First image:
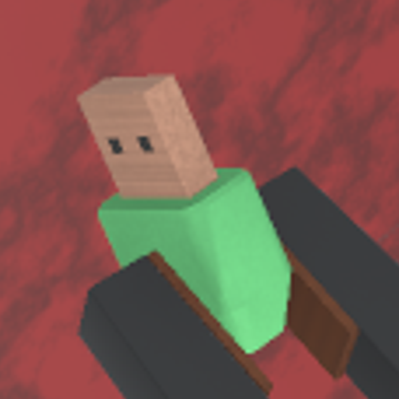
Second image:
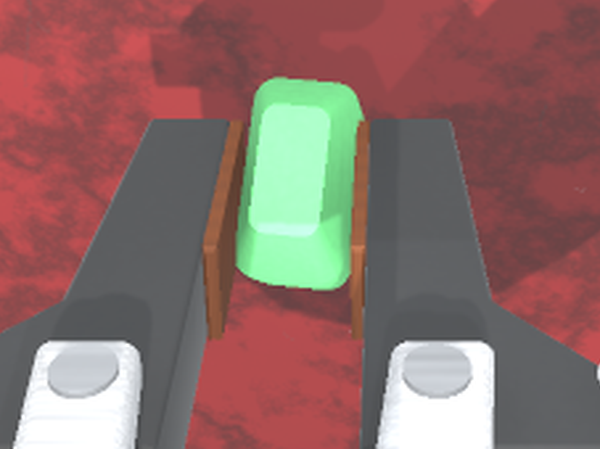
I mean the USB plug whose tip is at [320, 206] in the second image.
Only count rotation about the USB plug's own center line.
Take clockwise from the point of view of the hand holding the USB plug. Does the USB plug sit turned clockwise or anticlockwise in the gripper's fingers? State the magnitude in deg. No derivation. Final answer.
5° clockwise
